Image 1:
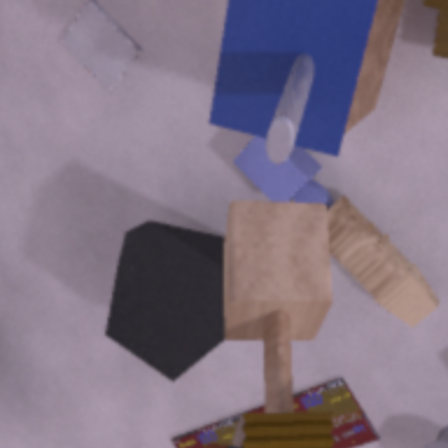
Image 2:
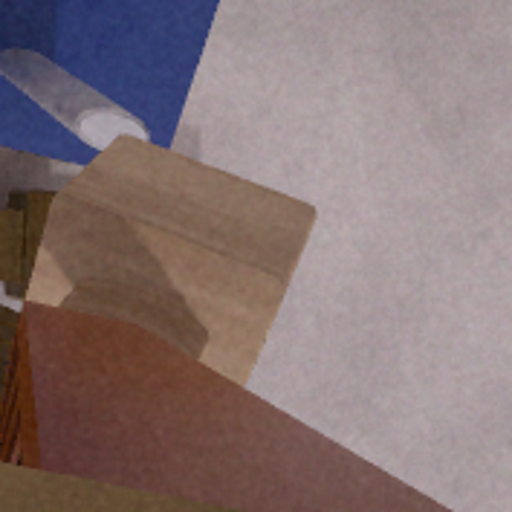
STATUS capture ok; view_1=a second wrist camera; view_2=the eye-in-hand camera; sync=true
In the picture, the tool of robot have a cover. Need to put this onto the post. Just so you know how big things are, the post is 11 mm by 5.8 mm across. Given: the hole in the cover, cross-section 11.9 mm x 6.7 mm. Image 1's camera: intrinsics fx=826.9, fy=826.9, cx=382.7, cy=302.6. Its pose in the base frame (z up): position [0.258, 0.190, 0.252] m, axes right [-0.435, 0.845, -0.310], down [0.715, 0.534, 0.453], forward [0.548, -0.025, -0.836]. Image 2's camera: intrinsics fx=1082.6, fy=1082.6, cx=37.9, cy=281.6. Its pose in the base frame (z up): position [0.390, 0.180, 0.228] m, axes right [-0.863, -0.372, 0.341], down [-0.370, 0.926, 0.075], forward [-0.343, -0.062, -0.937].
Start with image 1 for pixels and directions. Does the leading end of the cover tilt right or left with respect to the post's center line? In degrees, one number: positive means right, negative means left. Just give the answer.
-17
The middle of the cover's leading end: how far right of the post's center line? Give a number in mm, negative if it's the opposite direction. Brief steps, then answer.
Leading end at (272, 228), post at (279, 142)
Gap along the axis ≈ 33.7 mm
Pushed straight on, it lands at (293, 154)
Its miss has a component of 16.9 px right
Scale that way ≈ 4.74 px/mm
Offset = 16.9 / 4.74 = 3.6 mm
=> +3.6
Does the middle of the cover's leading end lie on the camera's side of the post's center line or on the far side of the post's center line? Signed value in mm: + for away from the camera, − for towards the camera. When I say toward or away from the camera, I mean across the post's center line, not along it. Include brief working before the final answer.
Image 1: leading end at (272, 228), post at (279, 142)
Image 2: leading end at (193, 237), post at (114, 132)
Let g be the gap along the axis, d the offset away from image 1's camera, and s the offset to the right in image 1
s ≈ 3.6 mm
In image 1 it looks 14.9 mm out along the axis: 0.4 g + 0.92 d - 0.02 s = 14.9
In image 2 it looks 13.1 mm out along the axis: 0.41 g - 0.88 d + 0.25 s = 13.1
Solving: g = 33.5 mm, d = 1.7 mm
=> +1.7
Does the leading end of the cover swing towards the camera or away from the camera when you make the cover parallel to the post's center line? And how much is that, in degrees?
away, 35°
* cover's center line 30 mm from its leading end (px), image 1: (278, 390)
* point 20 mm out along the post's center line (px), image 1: (266, 181)
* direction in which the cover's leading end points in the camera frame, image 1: [-0.08, -0.94, 0.33]
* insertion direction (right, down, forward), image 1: [0.02, -0.55, 0.84]
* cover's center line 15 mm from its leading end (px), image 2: (151, 298)
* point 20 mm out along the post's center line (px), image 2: (171, 174)
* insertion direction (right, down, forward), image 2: [-0.27, -0.37, 0.89]
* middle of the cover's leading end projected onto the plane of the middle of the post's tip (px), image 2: (92, 153)
